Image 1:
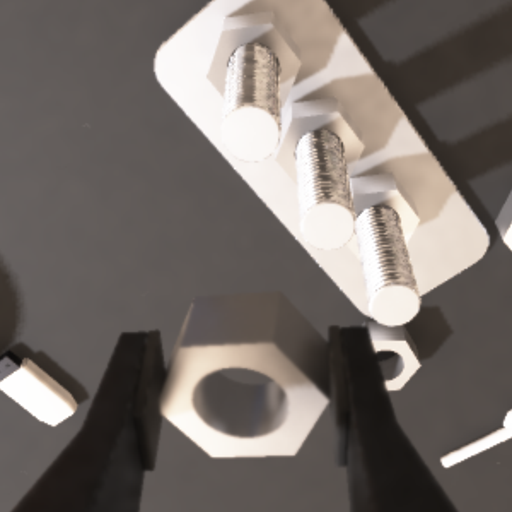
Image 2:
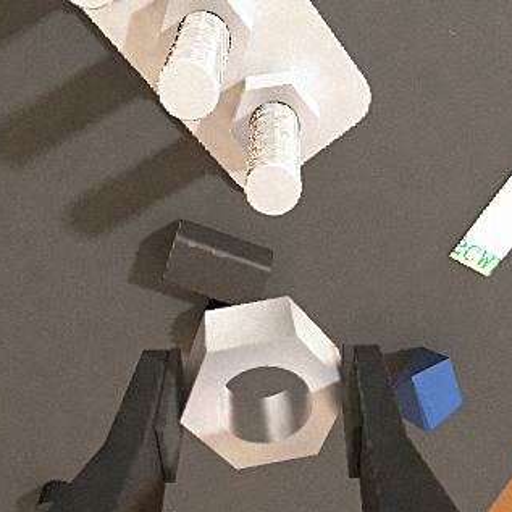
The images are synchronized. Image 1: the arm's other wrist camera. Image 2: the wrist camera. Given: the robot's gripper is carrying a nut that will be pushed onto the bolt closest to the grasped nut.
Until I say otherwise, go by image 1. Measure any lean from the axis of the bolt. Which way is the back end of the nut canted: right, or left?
It's canted left.
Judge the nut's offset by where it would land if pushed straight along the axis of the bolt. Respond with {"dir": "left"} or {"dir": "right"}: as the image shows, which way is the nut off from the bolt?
{"dir": "right"}
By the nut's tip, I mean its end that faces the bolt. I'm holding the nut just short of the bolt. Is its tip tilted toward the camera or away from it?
Toward the camera.
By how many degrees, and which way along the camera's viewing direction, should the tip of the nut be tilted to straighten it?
3.6° away from the camera
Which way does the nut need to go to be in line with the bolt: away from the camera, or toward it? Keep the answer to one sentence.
It needs to go toward the camera.
